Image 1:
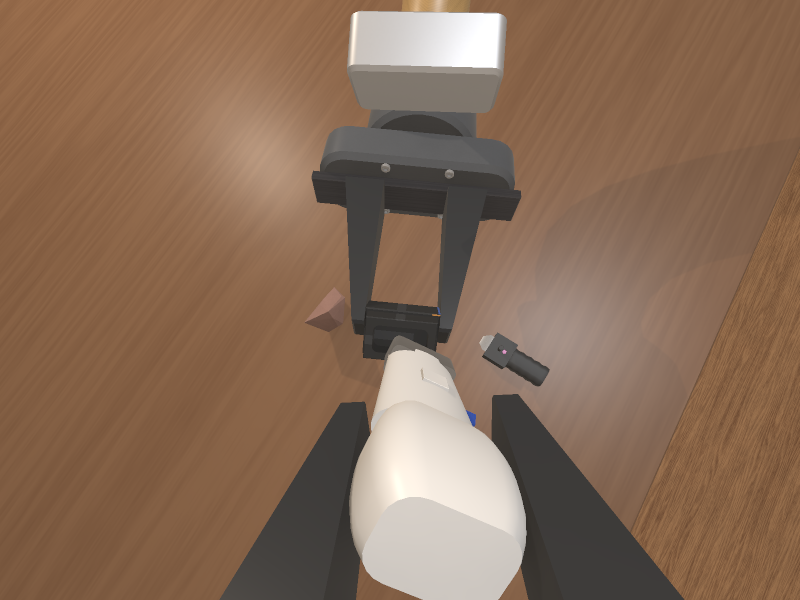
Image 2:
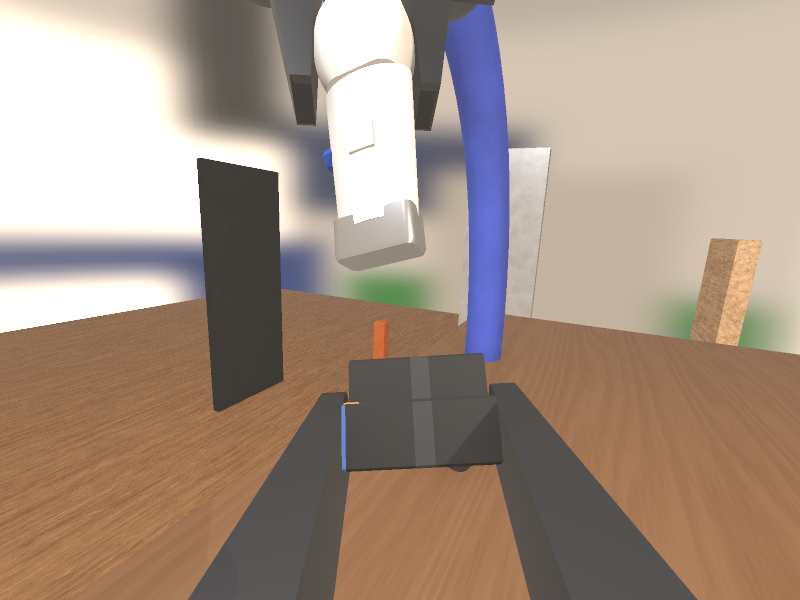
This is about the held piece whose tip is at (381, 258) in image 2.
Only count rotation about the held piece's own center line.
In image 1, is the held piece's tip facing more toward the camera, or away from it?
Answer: away
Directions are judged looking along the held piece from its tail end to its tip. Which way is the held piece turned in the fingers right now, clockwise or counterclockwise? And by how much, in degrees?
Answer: clockwise, 30°
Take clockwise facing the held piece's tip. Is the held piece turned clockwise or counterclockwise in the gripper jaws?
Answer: counterclockwise
